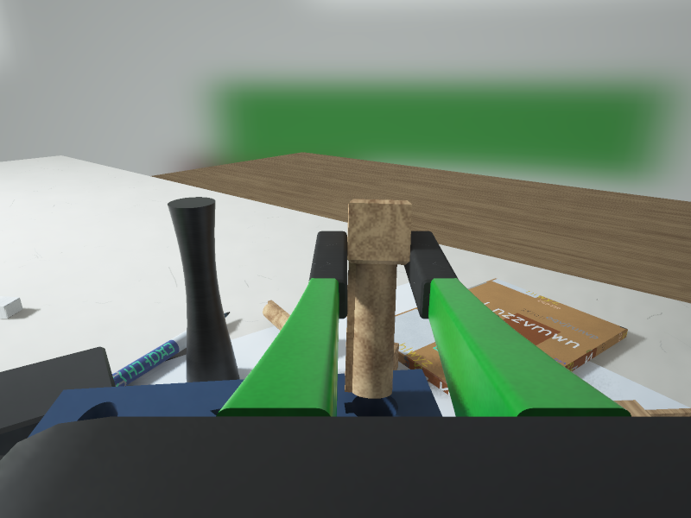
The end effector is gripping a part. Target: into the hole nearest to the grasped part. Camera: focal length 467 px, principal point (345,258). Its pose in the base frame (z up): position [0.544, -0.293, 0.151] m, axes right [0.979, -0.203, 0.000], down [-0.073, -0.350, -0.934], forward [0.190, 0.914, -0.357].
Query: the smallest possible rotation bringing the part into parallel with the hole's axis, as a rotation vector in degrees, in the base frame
[16, -5, 0]
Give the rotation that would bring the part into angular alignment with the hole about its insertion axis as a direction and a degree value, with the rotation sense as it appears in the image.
anticlockwise 6 deg
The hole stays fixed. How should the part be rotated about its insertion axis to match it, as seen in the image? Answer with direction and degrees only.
counterclockwise 6 degrees
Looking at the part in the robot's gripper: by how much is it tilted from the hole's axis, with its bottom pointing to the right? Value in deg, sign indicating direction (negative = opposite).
-1
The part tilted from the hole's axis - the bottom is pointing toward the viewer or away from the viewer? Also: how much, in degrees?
toward, 16 degrees
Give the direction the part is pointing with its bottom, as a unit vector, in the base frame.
[-0.09, -0.27, -0.96]
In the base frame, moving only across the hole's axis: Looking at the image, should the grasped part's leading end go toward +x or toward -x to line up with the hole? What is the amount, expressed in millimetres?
+x, 0.5 mm
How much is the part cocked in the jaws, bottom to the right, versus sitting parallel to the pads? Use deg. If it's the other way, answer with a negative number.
-2
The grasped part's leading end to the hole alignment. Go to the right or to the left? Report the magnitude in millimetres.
right, 0.9 mm
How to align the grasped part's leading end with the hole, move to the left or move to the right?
right
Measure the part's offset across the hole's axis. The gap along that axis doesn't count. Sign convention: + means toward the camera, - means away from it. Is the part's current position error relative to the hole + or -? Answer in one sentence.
The error is -.
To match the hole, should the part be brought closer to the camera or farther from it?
Closer
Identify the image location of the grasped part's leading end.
(371,390)
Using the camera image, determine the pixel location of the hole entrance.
(374,406)
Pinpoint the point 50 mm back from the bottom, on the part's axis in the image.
(378,206)
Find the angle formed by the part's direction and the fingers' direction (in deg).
106 degrees
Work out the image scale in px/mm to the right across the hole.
3.7
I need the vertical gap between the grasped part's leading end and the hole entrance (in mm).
3.8 mm
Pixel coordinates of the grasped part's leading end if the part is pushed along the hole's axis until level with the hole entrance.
(371,402)
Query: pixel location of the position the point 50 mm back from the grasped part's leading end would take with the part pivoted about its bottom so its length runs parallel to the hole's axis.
(376,212)
